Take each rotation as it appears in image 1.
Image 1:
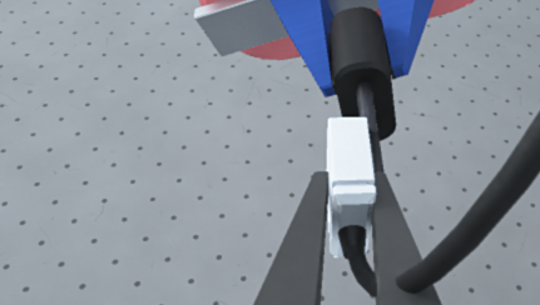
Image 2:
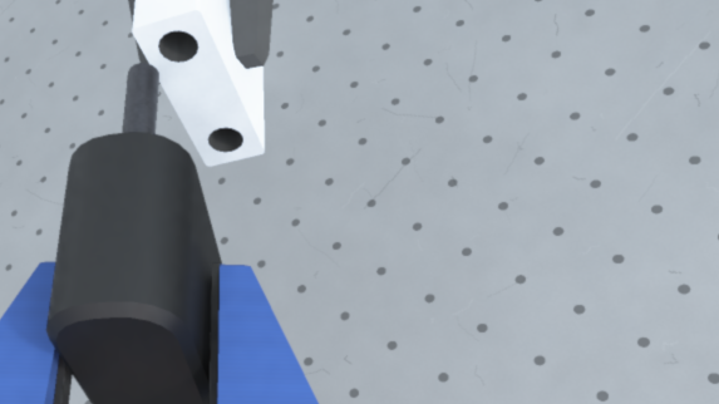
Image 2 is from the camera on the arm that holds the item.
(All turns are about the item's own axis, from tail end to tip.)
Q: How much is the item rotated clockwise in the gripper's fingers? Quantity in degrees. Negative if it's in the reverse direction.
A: 10
